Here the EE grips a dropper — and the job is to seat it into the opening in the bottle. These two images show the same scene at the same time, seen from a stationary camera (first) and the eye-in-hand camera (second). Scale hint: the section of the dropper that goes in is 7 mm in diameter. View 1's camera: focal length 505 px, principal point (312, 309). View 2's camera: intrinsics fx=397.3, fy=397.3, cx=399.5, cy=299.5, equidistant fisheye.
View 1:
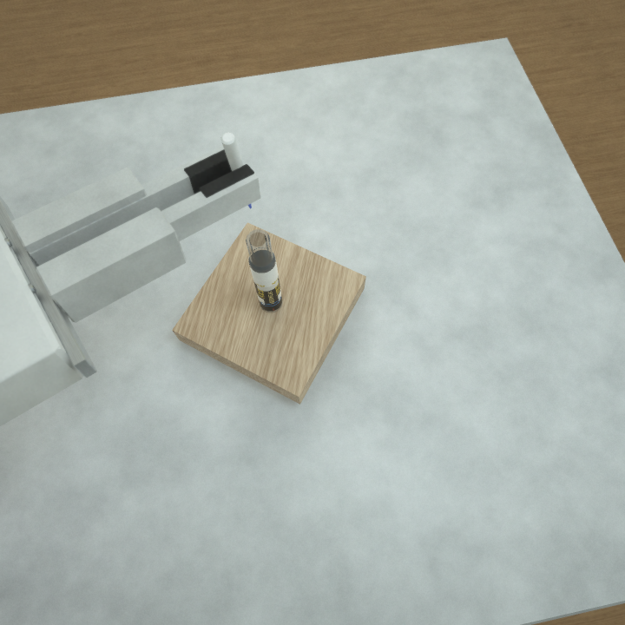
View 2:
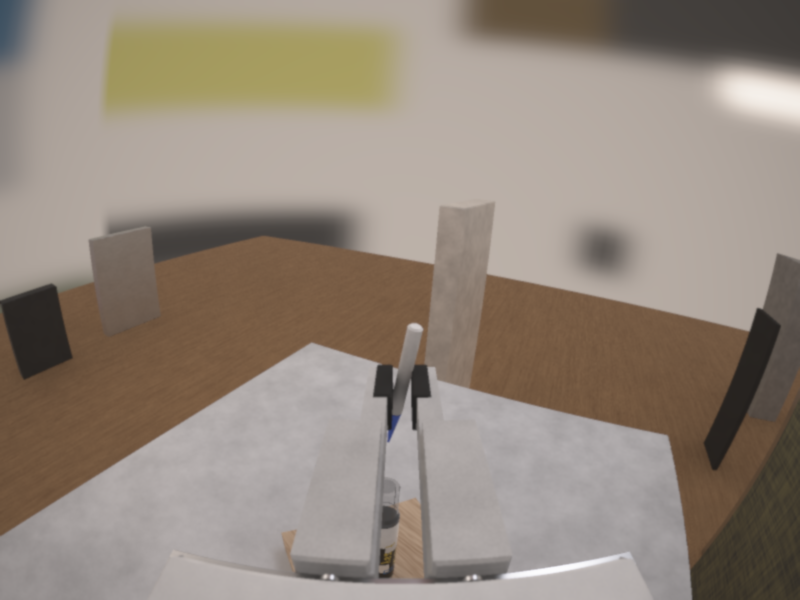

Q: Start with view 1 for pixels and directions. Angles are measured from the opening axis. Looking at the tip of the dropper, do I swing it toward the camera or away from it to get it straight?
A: Toward
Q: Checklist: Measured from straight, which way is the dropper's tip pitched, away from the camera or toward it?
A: The tip is pitched 8.5° away from the camera.
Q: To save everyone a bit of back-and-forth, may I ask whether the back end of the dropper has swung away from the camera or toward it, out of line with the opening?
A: Toward
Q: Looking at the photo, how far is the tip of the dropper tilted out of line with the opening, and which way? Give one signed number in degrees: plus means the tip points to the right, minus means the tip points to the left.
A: 3.0°
